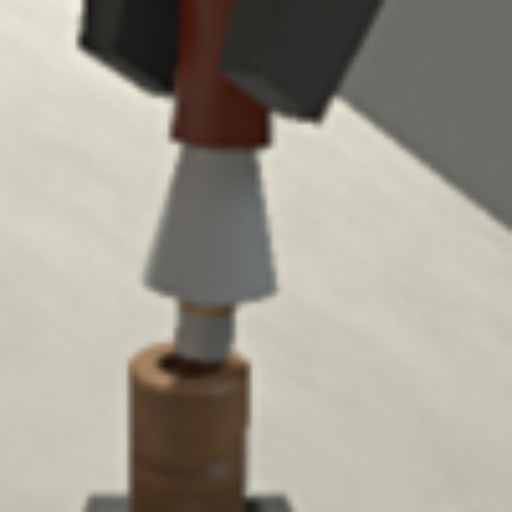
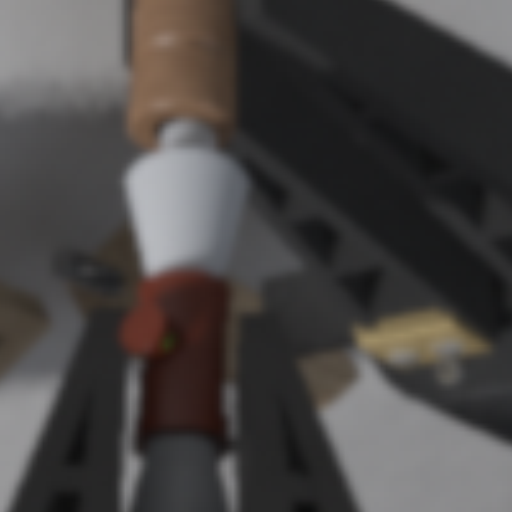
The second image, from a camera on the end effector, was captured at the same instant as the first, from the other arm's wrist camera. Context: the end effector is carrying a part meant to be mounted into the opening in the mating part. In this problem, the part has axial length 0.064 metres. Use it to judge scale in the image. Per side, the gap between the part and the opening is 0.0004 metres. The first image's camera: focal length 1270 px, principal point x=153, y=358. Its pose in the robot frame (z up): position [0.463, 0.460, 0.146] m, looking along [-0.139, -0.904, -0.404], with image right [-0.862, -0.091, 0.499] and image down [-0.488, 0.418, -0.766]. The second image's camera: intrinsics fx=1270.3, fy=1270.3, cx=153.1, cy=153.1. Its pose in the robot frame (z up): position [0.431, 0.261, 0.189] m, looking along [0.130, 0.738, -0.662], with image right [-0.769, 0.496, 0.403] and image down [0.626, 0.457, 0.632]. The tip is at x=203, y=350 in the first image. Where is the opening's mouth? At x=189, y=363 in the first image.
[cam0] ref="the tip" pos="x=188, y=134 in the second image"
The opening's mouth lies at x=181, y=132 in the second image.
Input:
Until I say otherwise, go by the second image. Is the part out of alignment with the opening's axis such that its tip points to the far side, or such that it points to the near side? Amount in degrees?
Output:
Far side, 5.9 deg
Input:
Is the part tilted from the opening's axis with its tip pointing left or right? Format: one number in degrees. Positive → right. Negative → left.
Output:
-0.1
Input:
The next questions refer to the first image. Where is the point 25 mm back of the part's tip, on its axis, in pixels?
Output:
x=226, y=63
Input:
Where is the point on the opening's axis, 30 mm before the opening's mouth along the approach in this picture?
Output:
x=195, y=17
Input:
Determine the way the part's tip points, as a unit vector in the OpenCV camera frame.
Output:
[-0.06, 0.94, 0.34]
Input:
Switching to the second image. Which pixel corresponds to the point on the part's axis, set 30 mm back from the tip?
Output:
x=182, y=405
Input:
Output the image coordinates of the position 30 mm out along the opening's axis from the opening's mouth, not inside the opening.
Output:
x=173, y=411
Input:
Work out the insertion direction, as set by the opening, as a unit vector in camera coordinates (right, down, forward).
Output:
[0.03, -0.86, 0.51]
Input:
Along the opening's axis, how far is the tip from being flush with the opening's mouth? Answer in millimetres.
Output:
1.0 mm
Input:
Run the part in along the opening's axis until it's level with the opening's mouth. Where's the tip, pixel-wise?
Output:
x=188, y=126
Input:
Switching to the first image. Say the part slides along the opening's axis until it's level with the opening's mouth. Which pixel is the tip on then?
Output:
x=203, y=360
